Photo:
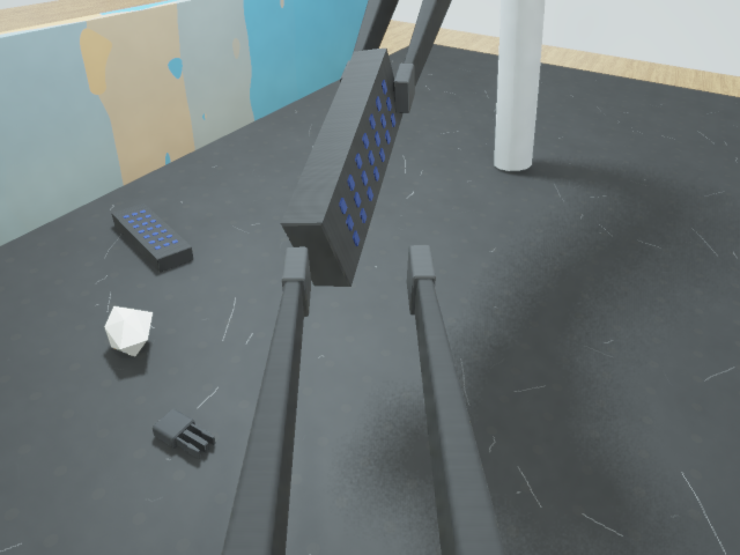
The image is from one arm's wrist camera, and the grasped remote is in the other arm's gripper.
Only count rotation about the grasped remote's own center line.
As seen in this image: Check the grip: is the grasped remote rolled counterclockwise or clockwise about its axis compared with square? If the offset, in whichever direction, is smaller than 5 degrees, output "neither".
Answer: counterclockwise

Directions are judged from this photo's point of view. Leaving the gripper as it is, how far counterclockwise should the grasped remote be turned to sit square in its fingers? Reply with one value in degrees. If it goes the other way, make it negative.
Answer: -10.0

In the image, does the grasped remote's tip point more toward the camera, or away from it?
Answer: toward

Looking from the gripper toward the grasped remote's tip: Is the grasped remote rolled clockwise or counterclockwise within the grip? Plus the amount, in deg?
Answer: clockwise, 10.0 degrees
